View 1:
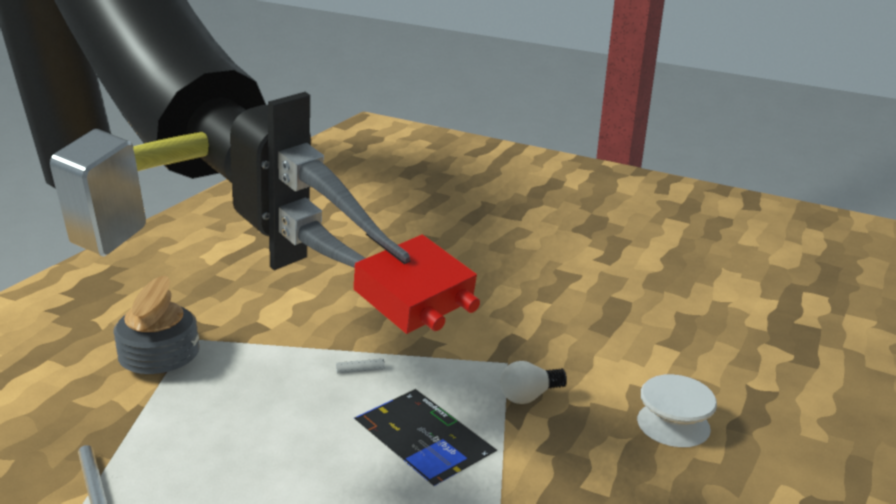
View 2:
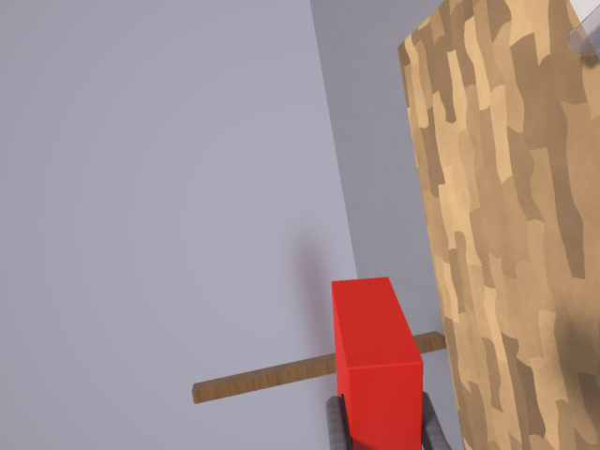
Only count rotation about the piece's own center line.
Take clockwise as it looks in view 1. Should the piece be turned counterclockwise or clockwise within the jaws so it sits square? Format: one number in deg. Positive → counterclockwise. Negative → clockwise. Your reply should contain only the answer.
0
